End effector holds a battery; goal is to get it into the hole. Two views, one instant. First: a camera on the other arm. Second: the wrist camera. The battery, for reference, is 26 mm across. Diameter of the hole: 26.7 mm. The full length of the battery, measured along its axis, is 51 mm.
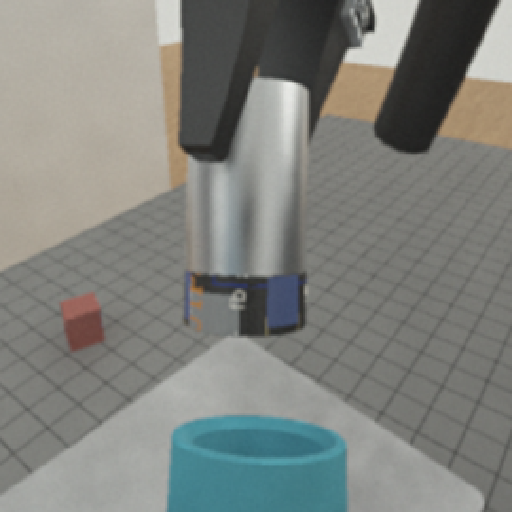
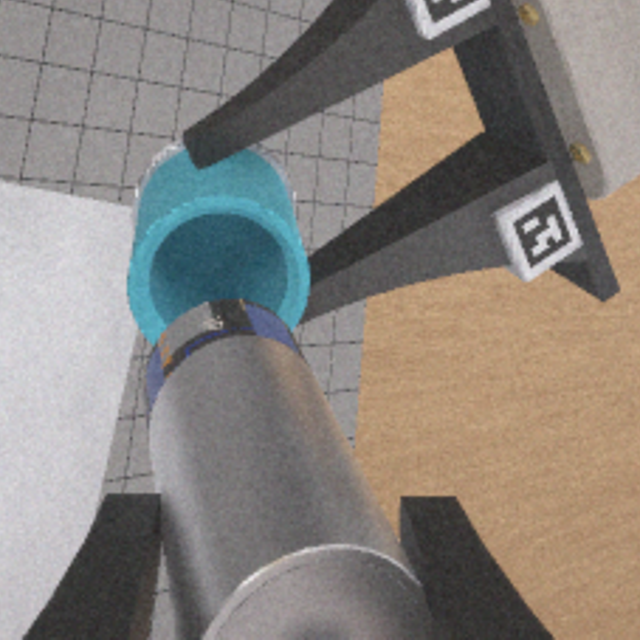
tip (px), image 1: [244, 323]
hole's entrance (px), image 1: [258, 434]
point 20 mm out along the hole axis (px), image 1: [261, 329]
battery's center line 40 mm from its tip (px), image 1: [247, 136]
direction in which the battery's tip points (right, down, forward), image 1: [-0.02, 1.00, -0.08]
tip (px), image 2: [222, 375]
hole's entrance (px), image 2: [219, 284]
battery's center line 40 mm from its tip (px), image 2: [289, 587]
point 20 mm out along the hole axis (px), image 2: [222, 349]
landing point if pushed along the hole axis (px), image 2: [218, 304]
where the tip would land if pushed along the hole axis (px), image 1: [240, 431]

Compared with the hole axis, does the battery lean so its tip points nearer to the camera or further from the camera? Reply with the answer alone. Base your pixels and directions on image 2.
further

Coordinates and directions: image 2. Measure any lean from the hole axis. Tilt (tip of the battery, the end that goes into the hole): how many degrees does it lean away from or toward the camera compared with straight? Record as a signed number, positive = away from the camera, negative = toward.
2°

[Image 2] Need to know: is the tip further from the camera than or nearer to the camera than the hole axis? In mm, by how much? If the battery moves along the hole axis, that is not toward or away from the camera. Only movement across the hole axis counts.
further, 3.8 mm

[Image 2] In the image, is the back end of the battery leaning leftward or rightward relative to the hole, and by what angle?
Rightward, 9°

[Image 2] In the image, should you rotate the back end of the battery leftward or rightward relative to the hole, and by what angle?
Leftward, 9°

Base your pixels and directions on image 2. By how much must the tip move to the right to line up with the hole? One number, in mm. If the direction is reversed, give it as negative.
+0.2

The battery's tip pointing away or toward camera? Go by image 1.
away

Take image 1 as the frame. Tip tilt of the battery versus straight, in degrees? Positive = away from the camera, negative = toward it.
+9°
